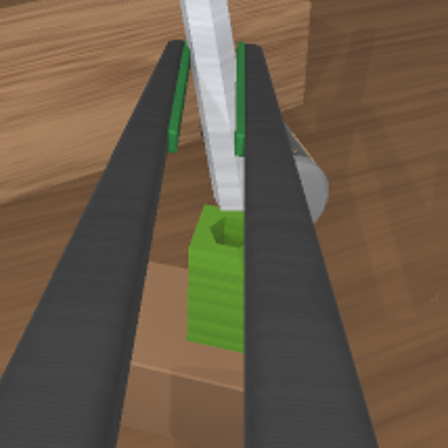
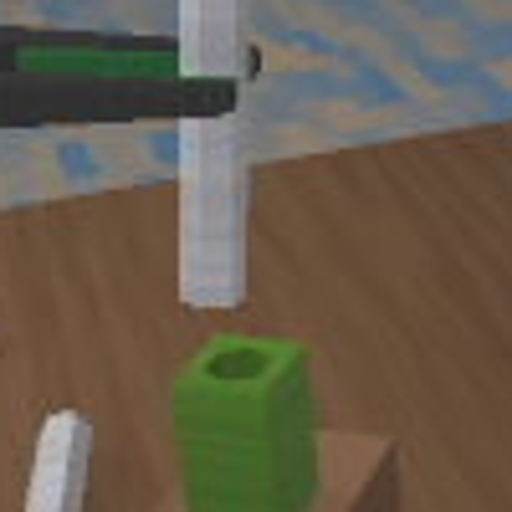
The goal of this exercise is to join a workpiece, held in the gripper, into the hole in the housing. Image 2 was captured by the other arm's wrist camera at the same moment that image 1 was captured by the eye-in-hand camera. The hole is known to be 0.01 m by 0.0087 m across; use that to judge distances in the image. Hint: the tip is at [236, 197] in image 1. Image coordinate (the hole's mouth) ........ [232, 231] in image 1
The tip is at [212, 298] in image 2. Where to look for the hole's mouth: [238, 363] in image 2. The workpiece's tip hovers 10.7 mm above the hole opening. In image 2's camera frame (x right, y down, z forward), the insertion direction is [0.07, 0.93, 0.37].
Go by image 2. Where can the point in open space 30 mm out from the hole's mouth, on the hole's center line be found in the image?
[215, 169]

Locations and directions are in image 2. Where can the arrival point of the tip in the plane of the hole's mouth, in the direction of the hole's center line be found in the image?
[220, 365]

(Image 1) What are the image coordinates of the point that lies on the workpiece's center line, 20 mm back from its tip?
[221, 110]

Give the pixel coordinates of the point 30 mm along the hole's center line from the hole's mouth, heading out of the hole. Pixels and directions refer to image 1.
[237, 109]

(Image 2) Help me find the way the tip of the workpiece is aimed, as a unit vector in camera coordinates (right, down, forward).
[-0.03, 0.98, 0.20]

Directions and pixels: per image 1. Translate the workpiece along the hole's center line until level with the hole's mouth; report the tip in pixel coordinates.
[234, 240]

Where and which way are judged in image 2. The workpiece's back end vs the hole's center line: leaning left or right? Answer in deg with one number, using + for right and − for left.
+7.1

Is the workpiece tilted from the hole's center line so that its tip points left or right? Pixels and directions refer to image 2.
Left

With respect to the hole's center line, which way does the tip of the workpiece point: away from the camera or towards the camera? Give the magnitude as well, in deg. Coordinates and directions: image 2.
9.0° towards
